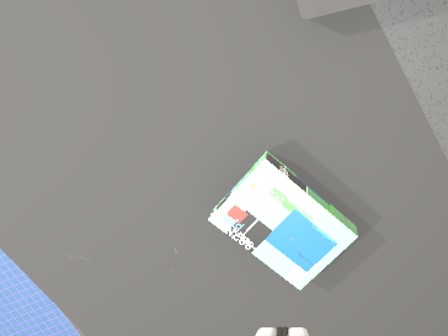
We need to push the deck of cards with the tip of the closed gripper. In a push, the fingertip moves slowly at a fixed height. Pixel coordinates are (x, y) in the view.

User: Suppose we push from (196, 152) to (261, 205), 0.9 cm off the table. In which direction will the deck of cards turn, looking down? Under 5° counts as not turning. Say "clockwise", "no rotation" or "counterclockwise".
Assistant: no rotation
